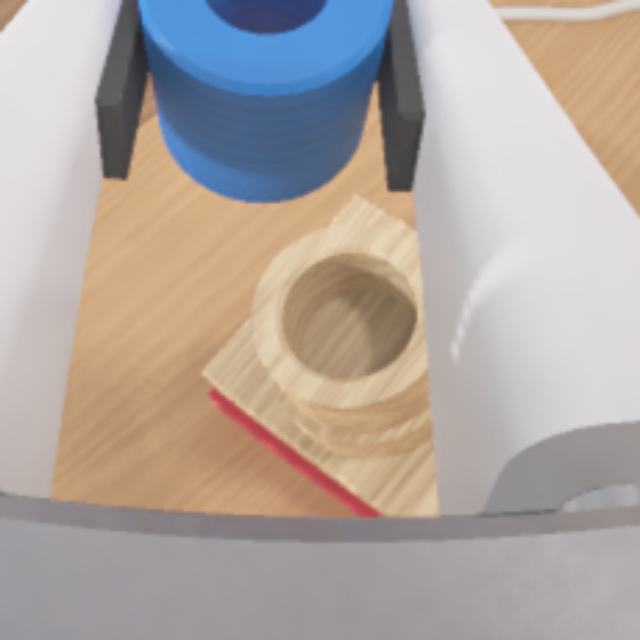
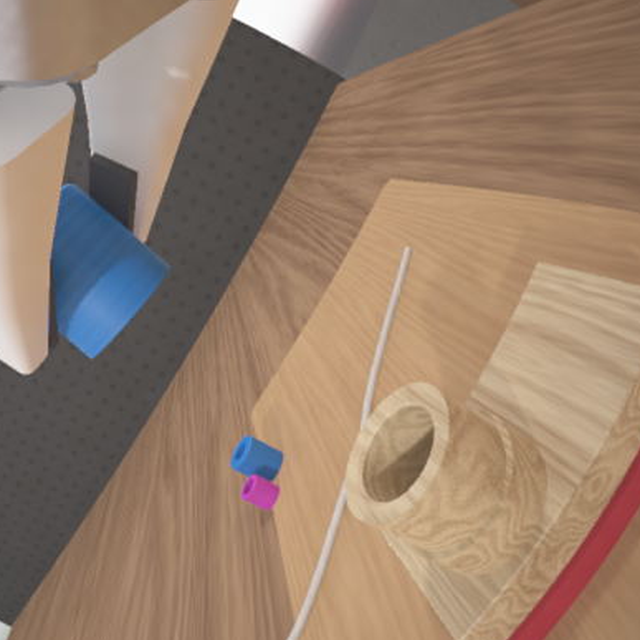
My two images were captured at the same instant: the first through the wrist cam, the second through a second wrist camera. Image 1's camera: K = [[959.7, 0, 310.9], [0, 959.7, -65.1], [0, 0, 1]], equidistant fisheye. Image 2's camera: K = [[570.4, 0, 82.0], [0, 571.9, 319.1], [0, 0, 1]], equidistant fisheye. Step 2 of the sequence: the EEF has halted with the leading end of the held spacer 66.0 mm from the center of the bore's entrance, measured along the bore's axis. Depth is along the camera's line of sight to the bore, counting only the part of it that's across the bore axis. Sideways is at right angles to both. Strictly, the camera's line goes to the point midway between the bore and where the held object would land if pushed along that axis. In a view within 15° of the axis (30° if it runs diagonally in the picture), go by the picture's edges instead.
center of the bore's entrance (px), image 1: [348, 312]
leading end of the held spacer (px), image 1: [262, 107]
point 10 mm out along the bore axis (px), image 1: [339, 291]
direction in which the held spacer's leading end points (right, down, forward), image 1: [-0.06, 0.62, 0.78]
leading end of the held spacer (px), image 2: [130, 312]
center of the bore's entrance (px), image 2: [393, 451]
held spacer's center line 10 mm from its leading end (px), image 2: [89, 277]
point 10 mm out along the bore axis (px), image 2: [361, 434]
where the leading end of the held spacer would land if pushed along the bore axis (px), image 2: [393, 451]
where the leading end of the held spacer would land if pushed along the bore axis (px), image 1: [348, 312]
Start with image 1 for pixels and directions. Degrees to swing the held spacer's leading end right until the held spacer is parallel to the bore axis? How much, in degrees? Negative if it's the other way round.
+11
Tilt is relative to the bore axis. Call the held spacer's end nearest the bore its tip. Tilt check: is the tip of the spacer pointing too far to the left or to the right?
left
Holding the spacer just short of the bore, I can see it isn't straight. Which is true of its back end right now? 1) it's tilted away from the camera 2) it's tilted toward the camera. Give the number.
2
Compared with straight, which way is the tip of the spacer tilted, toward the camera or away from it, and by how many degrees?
Away from the camera, 9°
